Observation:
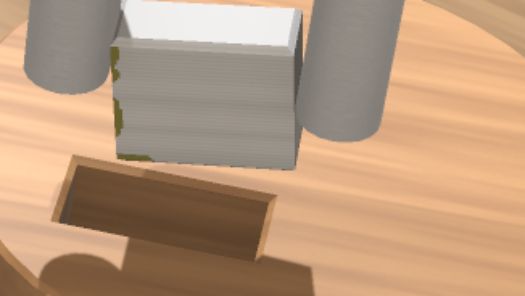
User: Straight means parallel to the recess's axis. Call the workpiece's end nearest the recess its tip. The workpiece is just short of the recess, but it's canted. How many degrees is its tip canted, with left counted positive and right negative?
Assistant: -8°
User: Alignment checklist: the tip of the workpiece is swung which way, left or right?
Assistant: right
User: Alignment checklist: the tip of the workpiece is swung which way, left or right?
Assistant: right
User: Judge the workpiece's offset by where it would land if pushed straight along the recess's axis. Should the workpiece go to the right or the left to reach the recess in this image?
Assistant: The left
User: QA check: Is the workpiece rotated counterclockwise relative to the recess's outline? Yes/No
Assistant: Yes
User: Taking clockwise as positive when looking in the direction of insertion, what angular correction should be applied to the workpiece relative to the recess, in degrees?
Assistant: 2°
